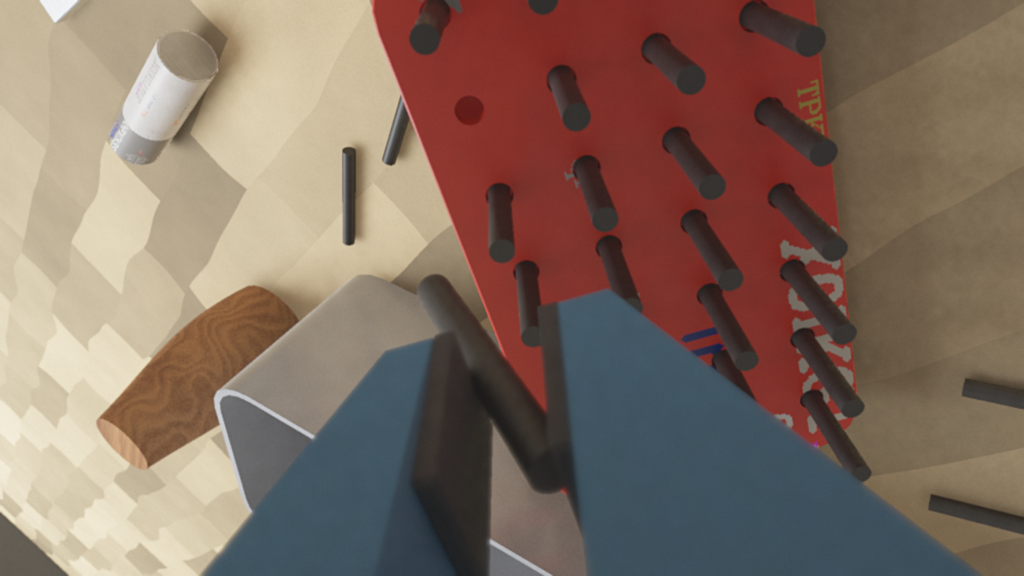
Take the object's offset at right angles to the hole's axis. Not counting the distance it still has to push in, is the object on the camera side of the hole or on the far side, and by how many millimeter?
On the far side, 9.9 mm.
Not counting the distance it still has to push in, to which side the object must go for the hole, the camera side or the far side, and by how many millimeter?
To the camera side, 9.9 mm.
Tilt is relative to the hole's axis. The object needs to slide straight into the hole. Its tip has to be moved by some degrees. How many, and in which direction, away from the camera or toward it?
8.2 degrees, toward the camera.
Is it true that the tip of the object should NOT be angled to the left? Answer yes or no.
yes
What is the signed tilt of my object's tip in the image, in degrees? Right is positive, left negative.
-16.9°
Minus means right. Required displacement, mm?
-2.6 mm
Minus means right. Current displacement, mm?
2.6 mm
